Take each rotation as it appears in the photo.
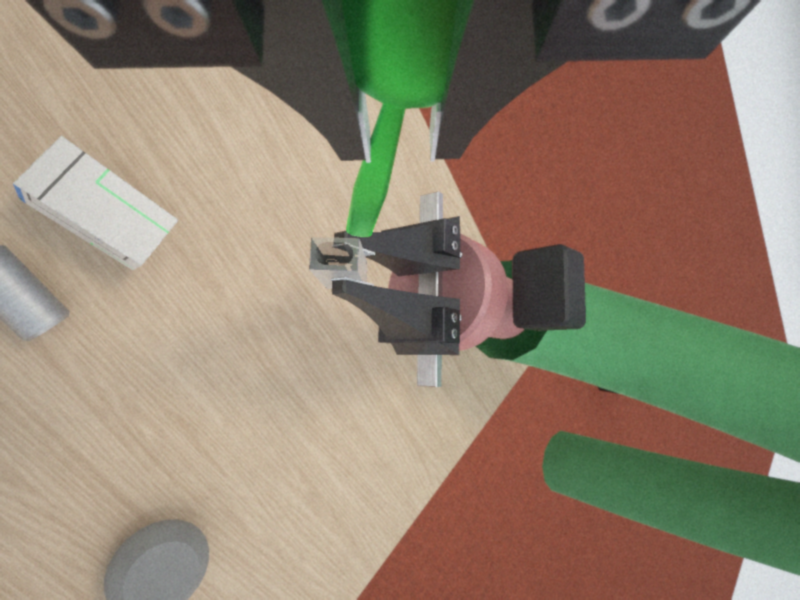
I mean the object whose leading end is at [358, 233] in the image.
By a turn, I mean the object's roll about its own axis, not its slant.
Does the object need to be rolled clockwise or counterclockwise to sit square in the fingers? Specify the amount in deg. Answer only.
Counterclockwise, 8°
